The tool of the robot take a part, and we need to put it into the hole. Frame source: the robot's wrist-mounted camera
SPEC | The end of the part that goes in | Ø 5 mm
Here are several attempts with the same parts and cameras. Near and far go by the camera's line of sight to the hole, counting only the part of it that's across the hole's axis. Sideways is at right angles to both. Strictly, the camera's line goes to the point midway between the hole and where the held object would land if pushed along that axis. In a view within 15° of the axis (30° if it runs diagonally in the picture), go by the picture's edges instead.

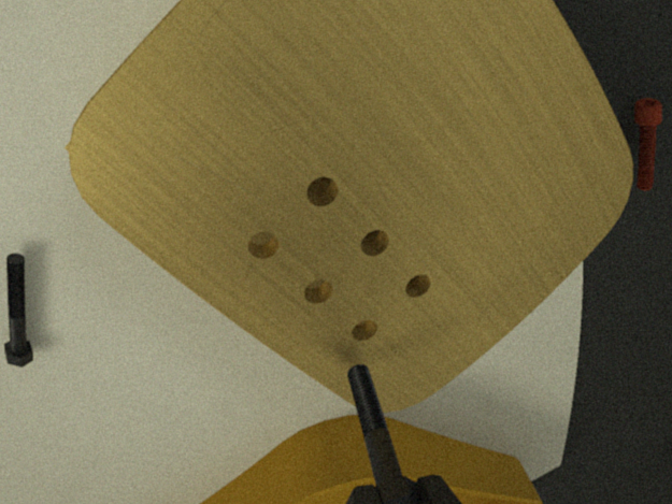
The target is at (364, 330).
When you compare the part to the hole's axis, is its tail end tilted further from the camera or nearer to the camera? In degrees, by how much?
Nearer, 2°
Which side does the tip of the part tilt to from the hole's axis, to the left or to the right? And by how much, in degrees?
Right, 2°
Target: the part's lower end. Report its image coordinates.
(357, 371)
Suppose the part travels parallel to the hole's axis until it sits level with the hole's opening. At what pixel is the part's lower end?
(355, 364)

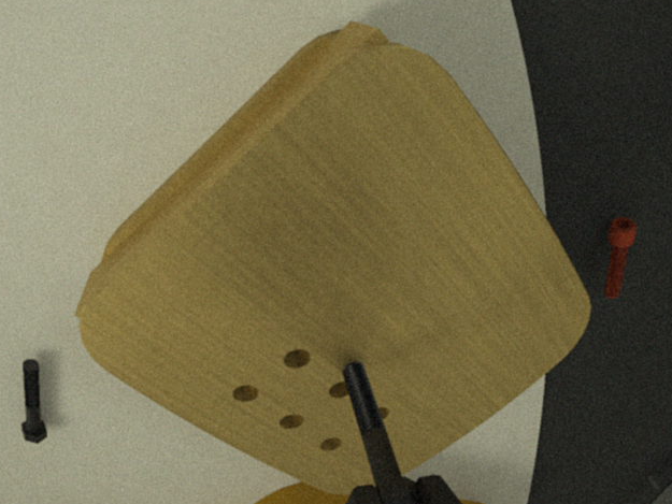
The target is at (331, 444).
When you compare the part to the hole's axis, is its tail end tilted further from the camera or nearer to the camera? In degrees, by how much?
0°
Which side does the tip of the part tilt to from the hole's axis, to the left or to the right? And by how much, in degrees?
0°
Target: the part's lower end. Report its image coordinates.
(352, 369)
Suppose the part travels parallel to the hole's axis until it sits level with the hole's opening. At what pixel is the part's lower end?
(352, 368)

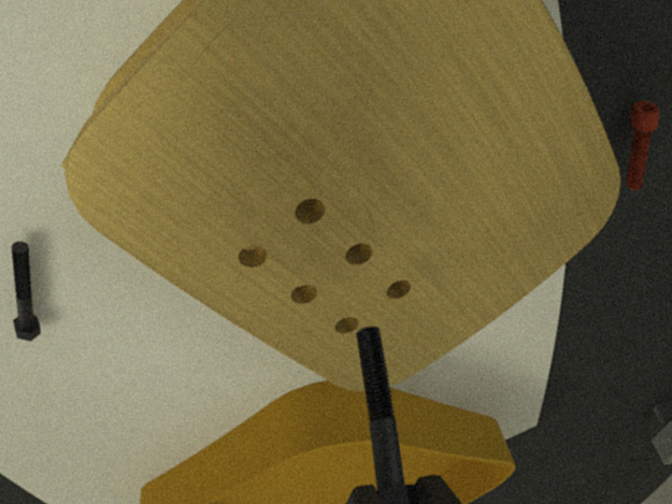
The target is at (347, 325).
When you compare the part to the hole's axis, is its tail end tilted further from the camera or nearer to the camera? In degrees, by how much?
Further, 15°
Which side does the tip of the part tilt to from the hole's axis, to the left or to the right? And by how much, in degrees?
Right, 6°
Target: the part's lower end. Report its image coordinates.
(367, 331)
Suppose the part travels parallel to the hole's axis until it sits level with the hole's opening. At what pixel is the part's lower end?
(355, 292)

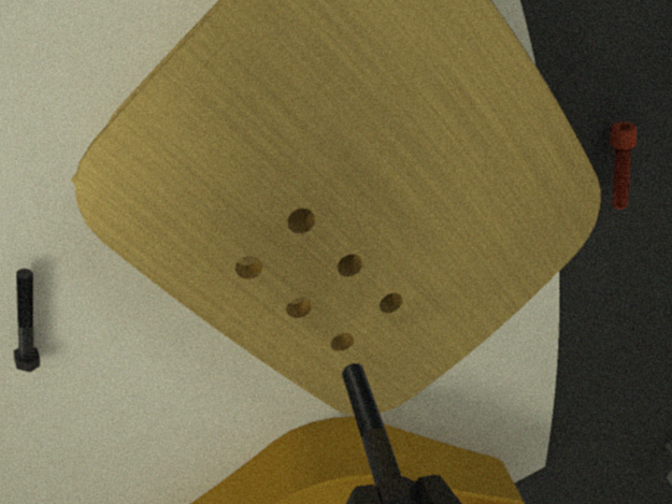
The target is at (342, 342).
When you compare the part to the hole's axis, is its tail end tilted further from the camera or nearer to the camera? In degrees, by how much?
0°
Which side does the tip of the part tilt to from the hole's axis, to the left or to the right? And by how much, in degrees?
0°
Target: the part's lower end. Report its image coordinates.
(352, 370)
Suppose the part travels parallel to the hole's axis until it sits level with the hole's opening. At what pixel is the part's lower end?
(342, 342)

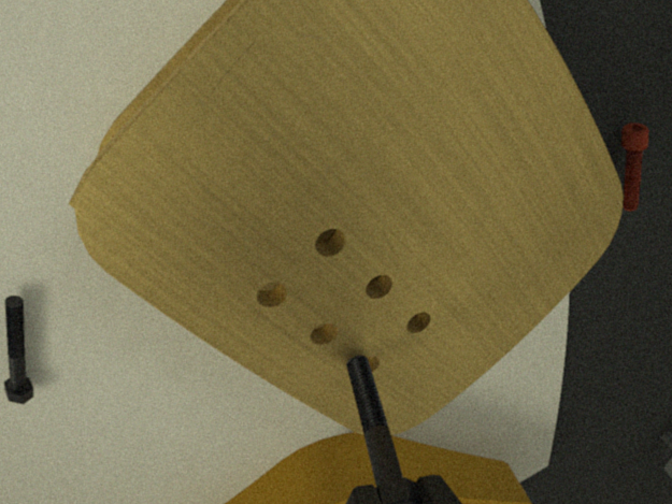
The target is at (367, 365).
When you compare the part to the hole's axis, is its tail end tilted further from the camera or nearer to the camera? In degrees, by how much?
Further, 2°
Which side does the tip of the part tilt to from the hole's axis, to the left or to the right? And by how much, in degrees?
Right, 6°
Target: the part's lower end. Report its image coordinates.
(357, 362)
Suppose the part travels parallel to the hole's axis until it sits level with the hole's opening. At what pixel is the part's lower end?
(356, 361)

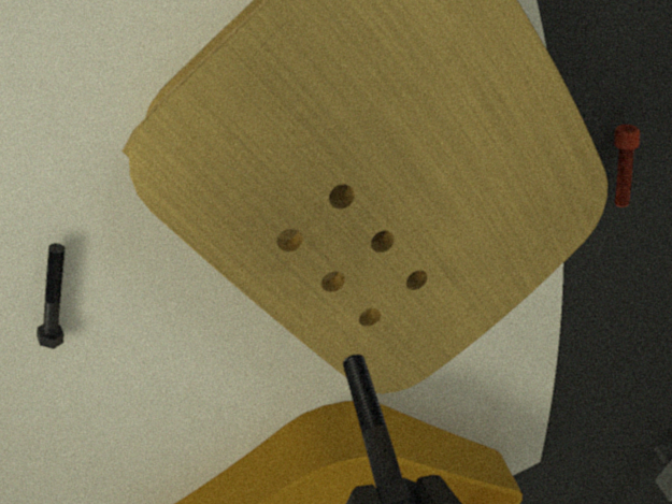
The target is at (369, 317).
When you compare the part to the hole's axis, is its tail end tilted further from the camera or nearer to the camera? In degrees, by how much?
Further, 5°
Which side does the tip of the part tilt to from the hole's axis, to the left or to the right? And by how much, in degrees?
Right, 2°
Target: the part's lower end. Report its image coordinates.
(353, 361)
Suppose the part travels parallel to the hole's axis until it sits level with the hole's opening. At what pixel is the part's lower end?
(337, 315)

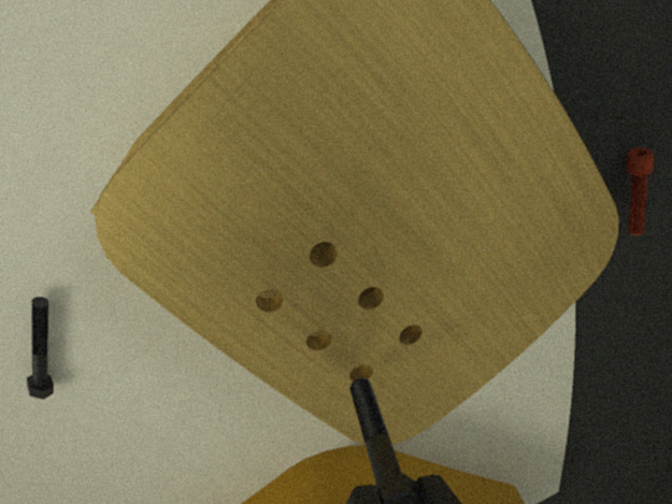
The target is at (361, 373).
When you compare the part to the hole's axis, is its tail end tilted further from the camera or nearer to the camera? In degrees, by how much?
Nearer, 7°
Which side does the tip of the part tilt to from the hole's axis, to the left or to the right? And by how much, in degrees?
0°
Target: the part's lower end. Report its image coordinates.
(360, 386)
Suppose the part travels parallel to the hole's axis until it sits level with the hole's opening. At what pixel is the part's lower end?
(355, 372)

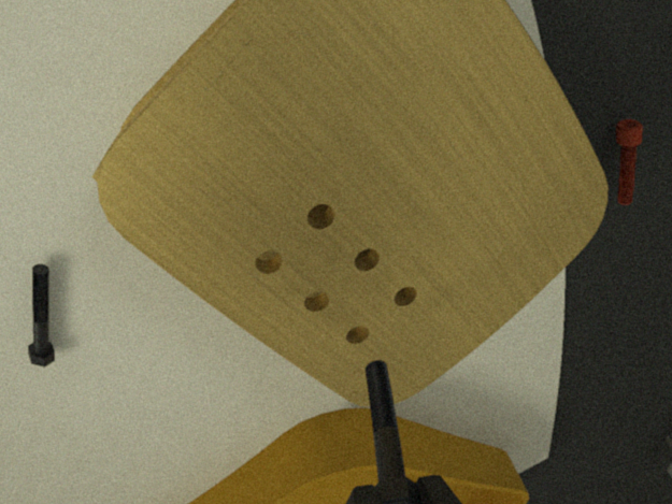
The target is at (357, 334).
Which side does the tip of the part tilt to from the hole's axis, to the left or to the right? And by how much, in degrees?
Right, 8°
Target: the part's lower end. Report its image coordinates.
(375, 367)
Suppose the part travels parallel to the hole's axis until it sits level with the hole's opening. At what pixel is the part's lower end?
(362, 332)
